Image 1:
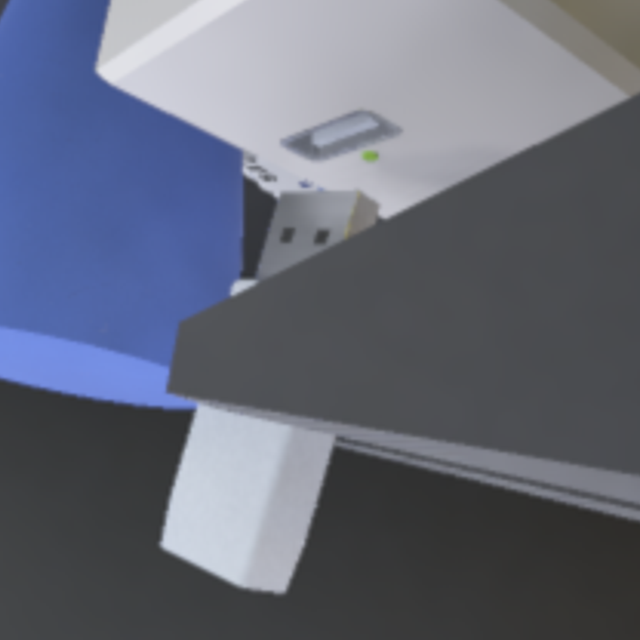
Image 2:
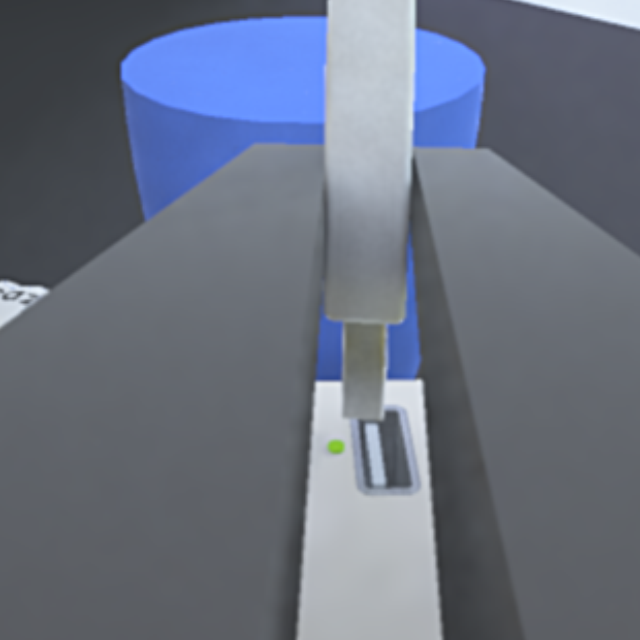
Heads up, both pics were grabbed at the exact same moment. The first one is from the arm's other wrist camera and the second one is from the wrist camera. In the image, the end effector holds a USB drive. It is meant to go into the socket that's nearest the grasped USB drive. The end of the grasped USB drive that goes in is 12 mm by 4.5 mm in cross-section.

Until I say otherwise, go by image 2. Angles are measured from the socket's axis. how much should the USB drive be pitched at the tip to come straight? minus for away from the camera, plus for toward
-9°
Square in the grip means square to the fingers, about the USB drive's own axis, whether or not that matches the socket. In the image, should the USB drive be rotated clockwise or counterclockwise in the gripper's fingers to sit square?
counterclockwise
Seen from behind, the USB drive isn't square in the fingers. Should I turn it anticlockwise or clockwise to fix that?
anticlockwise
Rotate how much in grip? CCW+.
+4°
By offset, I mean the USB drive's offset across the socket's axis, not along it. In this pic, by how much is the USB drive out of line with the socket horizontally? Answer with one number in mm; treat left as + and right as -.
+2.3 mm
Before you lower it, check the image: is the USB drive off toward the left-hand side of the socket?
Yes
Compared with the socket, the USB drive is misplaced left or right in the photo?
Left
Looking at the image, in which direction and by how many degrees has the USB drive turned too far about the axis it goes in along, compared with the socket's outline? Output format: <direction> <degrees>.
clockwise 8
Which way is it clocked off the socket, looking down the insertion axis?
Clockwise
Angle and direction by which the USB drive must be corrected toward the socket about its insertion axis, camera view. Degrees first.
8° counterclockwise
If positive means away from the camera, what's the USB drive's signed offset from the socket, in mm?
+1.8 mm
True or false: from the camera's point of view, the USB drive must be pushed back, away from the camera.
False
